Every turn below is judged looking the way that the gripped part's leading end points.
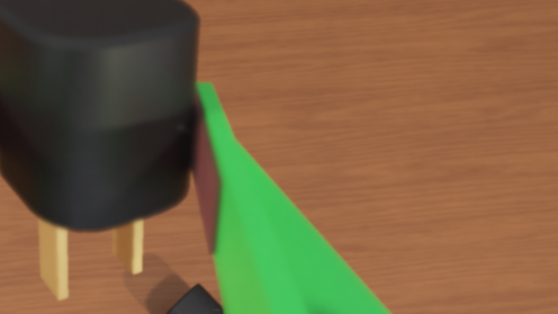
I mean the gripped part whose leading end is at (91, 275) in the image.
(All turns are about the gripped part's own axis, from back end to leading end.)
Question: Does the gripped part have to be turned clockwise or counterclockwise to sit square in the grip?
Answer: Clockwise
